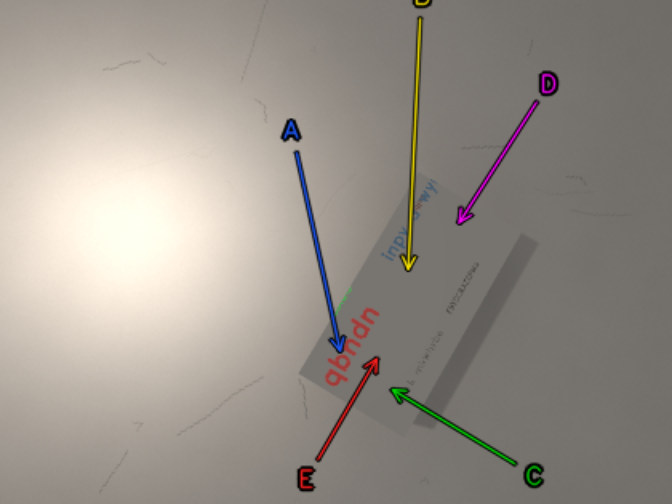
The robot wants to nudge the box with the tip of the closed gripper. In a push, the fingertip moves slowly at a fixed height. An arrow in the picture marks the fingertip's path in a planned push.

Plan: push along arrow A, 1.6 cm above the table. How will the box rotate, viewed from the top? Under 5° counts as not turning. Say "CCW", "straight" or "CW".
CCW

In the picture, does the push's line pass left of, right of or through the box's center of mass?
Left of it

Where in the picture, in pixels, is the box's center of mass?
(409, 300)

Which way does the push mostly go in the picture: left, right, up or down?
down
